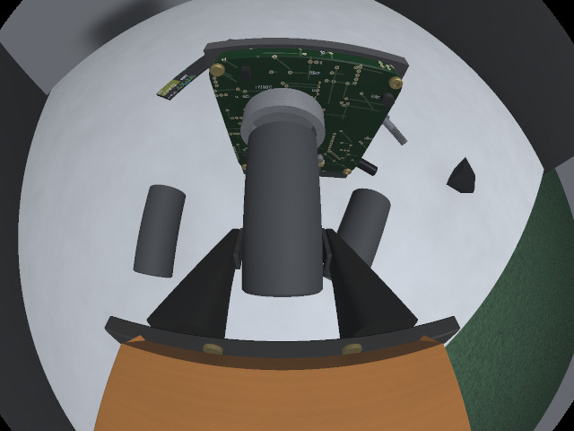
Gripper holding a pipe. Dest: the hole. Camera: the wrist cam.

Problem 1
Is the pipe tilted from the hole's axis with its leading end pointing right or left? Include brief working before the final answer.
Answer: Leading end at (282, 142)
50 mm back along its center line: (282, 240)
If it were straight, that would be at (277, 239)
The difference has a component of 4.7 px right
At about 2.29 px/mm, that's 4.7 / 2.29 = 2.1 mm
Its back end leans asin(2.1 / 50) = 2° that way, so its leading end points left
Answer: Left
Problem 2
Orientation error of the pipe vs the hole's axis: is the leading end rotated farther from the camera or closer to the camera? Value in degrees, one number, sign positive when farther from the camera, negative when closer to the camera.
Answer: -3
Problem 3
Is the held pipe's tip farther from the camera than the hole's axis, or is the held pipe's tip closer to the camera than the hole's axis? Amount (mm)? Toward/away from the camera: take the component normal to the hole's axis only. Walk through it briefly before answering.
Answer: Leading end at (282, 142), hole at (282, 135)
Gap along the axis ≈ 4.4 mm
Pushed straight in, it lands at (282, 135)
Its miss has a component of 0.0 px farther from the camera
Scale that way ≈ 1.15 px/mm
Offset = 0.0 / 1.15 = 0.0 mm
Answer: 0.0 mm
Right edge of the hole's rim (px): (316, 137)
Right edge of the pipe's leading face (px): (316, 143)
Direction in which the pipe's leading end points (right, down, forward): [0.00, -0.98, 0.20]
